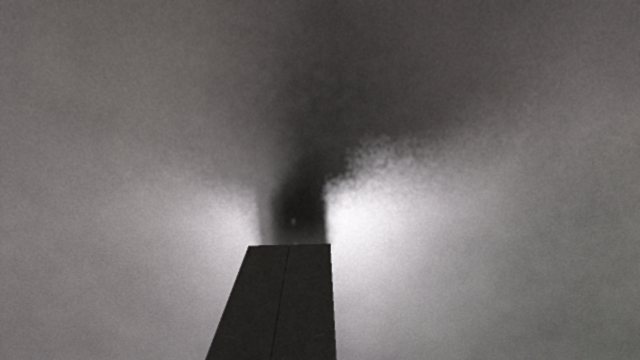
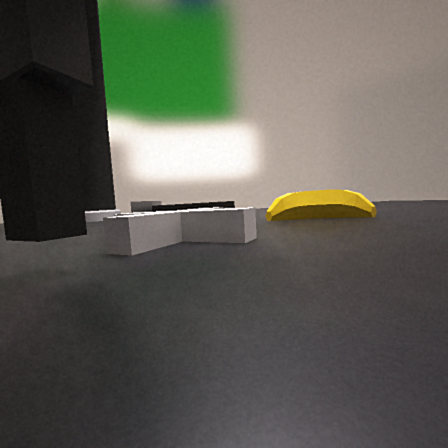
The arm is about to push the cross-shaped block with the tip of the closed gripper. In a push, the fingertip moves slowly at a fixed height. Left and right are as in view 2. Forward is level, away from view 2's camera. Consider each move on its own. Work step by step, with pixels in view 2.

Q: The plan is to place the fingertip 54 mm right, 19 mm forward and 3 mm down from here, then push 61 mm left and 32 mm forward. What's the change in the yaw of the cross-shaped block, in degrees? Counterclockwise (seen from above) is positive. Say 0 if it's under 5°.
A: Center of mass: [178, 225]
Path: [194, 230] to [96, 230]
Looking along the push, its line passes 39 mm left of the center of mass.
Pushing on the left turns it clockwise.
Answer: -45

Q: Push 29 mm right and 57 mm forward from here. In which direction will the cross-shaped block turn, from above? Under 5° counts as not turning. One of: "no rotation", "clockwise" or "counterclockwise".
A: Center of mass: [178, 225]
Path: [47, 237] to [162, 221]
Looking along the push, its line passes 1 mm right of the center of mass.
That leaves almost no lever to turn it.
Answer: no rotation

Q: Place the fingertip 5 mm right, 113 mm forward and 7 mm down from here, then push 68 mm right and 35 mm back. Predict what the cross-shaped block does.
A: Center of mass: [178, 225]
Path: [150, 226] to [232, 225]
Looking along the push, its line passes 22 mm left of the center of mass.
Pushing on the left turns it clockwise.
Answer: It slides, and turns clockwise by about 40° (seen from above).

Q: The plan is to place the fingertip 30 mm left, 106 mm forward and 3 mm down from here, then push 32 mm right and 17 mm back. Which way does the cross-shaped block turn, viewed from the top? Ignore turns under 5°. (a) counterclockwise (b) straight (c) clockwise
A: Center of mass: [178, 225]
Path: [103, 224] to [136, 223]
Looking along the push, its line passes 1 mm right of the center of mass.
That leaves almost no lever to turn it.
Answer: b

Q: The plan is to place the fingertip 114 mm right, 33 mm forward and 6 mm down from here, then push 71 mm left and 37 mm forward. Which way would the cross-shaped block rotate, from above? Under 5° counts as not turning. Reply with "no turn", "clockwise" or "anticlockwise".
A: Center of mass: [178, 225]
Path: [316, 226] to [187, 227]
The line of the push goes through the center of mass.
That leaves almost no lever to turn it.
Answer: no turn

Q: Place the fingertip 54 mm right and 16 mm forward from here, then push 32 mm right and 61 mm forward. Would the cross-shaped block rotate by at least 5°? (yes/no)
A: Center of mass: [178, 225]
Path: [194, 224] to [250, 213]
Looking along the push, its line passes 42 mm right of the center of mass.
Pushing on the right turns it counterclockwise.
Answer: yes

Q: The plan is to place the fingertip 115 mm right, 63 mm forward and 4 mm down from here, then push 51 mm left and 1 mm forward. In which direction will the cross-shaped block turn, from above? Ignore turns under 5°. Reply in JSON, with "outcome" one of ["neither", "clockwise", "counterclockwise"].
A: Center of mass: [178, 225]
Path: [299, 219] to [218, 224]
Looking along the push, its line passes 8 mm left of the center of mass.
Pushing on the left turns it clockwise.
Answer: {"outcome": "clockwise"}

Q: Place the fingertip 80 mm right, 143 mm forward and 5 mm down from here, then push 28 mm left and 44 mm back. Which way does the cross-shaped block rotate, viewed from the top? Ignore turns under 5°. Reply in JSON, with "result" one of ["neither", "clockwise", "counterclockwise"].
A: Center of mass: [178, 225]
Path: [237, 216] to [204, 222]
Looking along the push, its line passes 1 mm right of the center of mass.
That leaves almost no lever to turn it.
Answer: {"result": "neither"}
